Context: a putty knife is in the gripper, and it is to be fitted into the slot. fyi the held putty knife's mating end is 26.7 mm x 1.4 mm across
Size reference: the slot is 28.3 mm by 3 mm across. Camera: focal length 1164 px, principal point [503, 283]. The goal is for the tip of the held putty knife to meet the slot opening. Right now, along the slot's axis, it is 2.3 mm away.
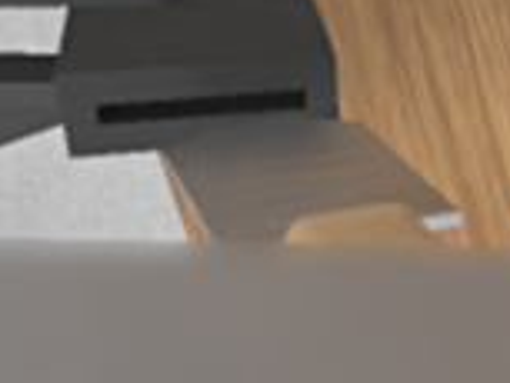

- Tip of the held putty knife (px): [252, 124]
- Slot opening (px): [203, 106]
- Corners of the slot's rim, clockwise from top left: [94, 104], [305, 88], [307, 108], [98, 125]
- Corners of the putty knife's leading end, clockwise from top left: [212, 127], [290, 116], [291, 121], [212, 132]
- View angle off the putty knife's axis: 21°
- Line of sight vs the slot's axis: 22°
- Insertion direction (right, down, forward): [-0.25, -0.50, 0.83]
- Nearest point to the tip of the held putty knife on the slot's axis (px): [204, 113]
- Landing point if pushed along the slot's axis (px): [251, 117]

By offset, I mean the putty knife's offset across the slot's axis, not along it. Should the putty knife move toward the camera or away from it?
toward

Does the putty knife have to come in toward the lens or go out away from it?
in

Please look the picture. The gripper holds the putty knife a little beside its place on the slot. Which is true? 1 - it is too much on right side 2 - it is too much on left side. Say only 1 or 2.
1

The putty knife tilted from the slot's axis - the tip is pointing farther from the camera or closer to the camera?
Farther

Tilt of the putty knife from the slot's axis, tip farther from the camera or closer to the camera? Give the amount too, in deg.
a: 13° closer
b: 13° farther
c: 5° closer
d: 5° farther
d

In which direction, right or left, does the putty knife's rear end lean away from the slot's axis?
Right
